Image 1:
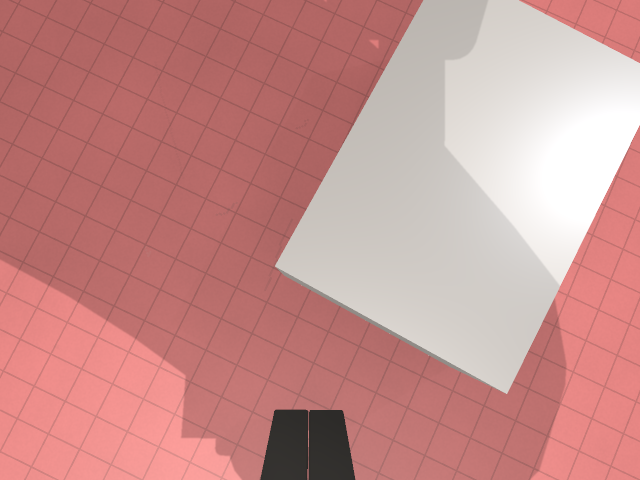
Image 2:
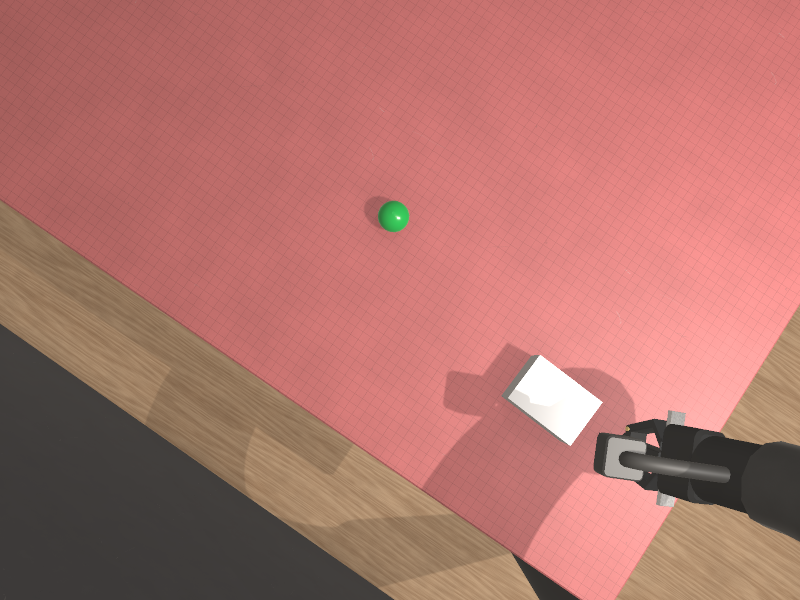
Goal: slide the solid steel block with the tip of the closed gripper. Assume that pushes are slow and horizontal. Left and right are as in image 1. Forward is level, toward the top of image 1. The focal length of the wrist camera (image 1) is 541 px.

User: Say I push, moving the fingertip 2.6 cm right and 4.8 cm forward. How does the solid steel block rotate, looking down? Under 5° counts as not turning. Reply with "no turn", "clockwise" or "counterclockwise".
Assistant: no turn

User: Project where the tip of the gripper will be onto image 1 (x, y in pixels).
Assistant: (398, 269)

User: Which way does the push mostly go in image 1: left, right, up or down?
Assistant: up
